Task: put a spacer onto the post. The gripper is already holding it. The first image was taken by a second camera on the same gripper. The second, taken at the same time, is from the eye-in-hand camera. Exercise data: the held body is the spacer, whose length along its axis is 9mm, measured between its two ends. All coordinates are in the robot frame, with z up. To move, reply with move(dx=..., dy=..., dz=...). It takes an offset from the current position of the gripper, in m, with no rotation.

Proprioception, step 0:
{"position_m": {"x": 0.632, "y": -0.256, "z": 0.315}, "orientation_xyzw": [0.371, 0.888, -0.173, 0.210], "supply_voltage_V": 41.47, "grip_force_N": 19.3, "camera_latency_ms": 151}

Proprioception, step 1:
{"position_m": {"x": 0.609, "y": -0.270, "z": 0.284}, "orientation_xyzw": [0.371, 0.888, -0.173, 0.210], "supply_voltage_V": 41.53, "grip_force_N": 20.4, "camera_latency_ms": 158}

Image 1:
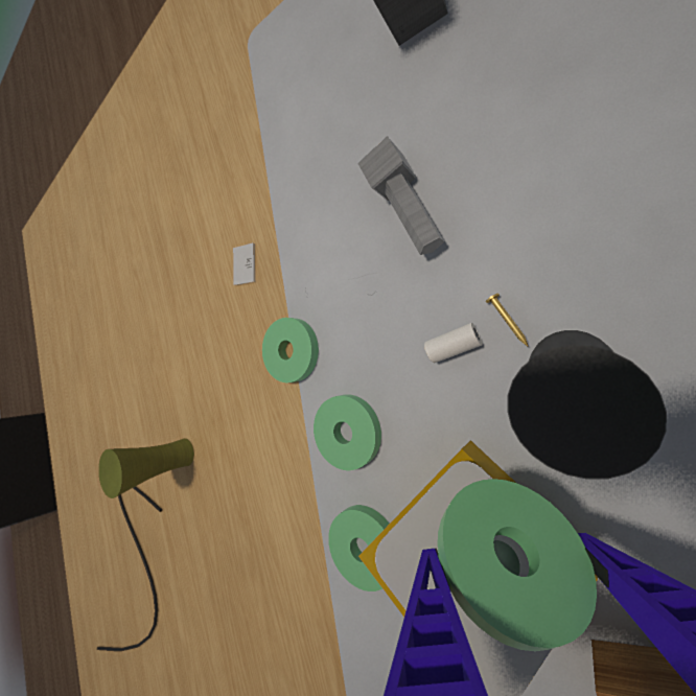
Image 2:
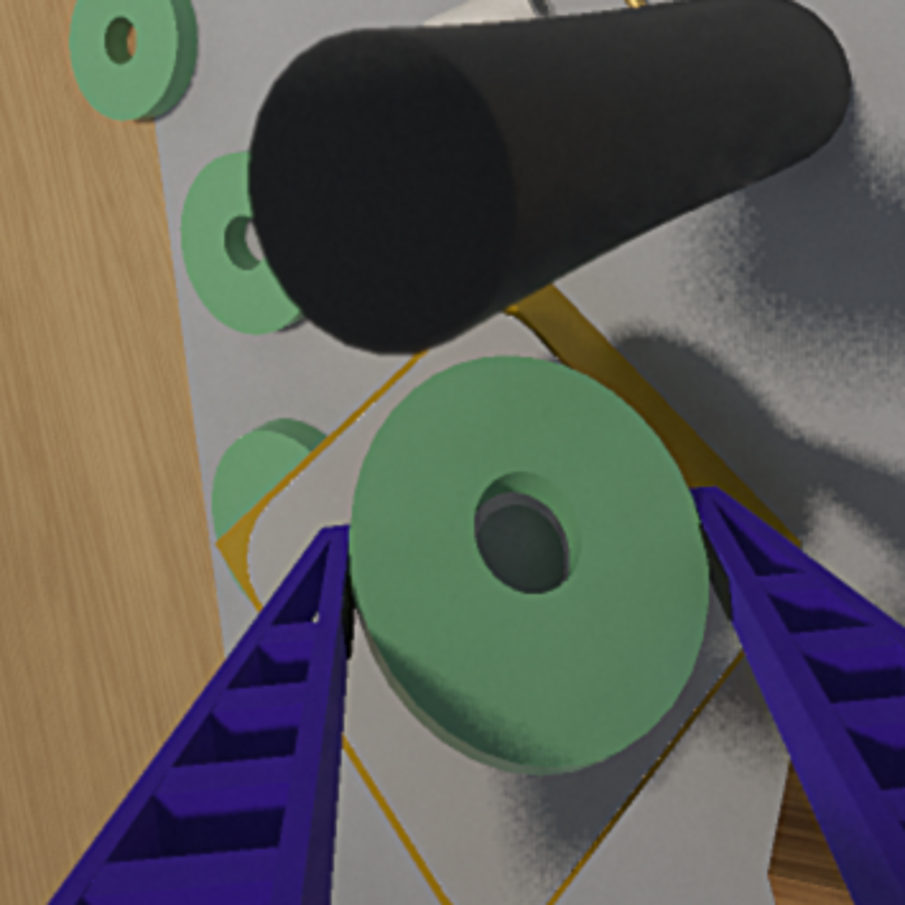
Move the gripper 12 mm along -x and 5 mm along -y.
move(dx=-0.012, dy=-0.005, dz=0.000)

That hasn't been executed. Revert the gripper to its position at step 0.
move(dx=0.023, dy=0.014, dz=0.031)
